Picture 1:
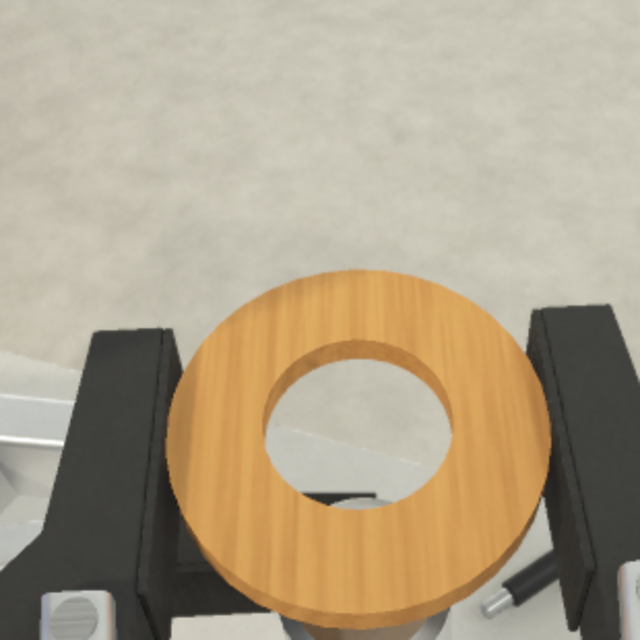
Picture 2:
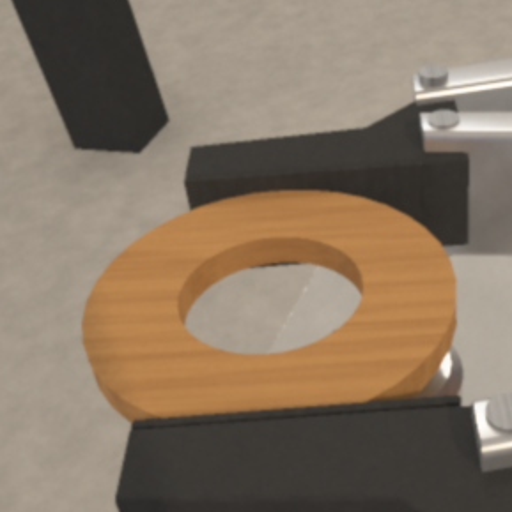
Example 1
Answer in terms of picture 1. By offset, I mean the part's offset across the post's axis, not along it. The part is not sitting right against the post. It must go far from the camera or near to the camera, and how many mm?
Near to the camera, by 12.9 mm.
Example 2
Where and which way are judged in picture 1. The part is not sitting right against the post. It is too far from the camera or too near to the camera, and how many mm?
Too far from the camera, by 12.9 mm.
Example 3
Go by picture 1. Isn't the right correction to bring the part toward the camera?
Yes
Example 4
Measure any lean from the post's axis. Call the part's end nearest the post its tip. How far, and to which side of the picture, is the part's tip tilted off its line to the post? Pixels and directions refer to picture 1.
2.0° to the left
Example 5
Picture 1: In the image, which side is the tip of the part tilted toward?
Left
